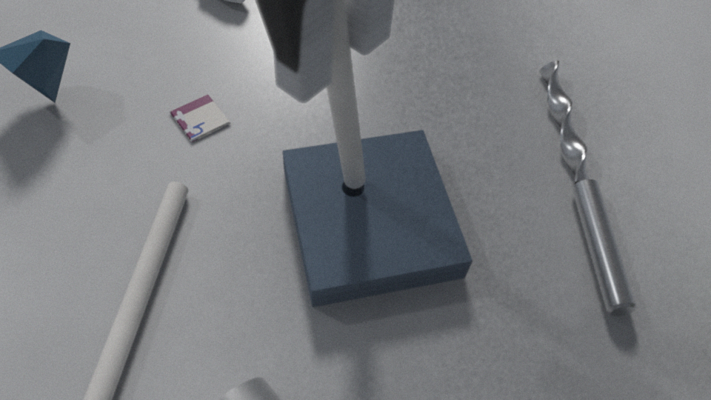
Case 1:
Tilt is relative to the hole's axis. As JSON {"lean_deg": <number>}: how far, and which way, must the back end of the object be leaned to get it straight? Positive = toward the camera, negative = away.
{"lean_deg": -9}
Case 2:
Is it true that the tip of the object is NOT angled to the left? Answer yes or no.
yes
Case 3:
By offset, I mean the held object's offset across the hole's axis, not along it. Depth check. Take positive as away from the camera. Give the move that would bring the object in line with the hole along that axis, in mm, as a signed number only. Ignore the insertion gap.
-1.1
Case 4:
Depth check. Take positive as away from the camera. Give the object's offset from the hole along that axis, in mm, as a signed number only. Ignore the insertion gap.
+1.1
